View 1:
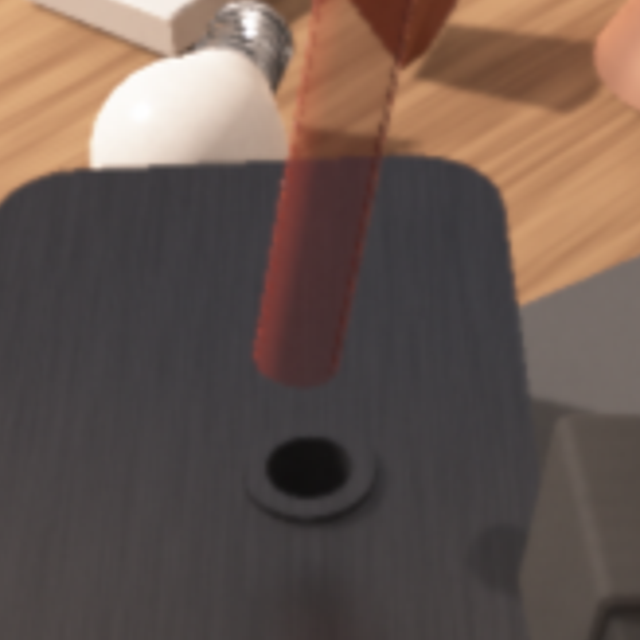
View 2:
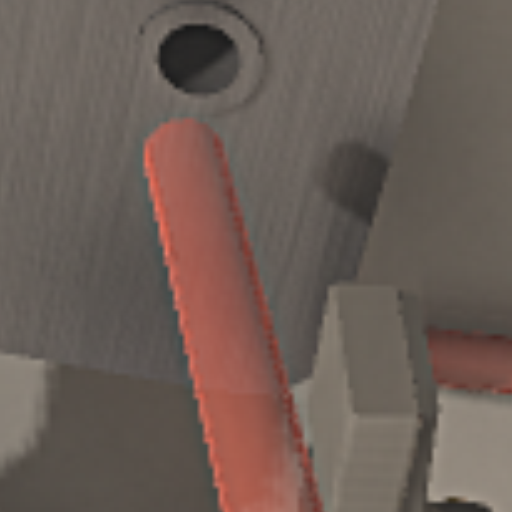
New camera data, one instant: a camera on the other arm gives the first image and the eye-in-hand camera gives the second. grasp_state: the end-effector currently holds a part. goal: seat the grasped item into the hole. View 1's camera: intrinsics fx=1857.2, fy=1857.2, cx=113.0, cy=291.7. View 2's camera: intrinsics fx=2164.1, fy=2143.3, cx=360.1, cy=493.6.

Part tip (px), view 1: [296, 359]
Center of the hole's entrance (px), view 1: [308, 467]
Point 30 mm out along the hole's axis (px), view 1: [293, 228]
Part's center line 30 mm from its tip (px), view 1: [348, 82]
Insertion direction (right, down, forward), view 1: [0.11, 0.76, 0.64]
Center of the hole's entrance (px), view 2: [199, 60]
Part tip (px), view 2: [183, 153]
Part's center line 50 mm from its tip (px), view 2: [268, 490]
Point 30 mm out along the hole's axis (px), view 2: [181, 232]
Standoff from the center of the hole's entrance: 15 mm
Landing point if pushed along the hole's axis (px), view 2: [192, 68]
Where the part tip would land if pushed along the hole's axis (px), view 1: [304, 476]

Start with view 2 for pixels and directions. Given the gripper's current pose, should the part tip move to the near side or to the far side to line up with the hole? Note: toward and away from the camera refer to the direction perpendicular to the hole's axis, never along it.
Near side

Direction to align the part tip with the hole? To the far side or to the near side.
Near side

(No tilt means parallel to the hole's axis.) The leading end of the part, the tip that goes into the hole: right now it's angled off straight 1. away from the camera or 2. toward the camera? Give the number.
1

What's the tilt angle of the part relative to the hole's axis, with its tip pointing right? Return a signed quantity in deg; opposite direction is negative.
-11
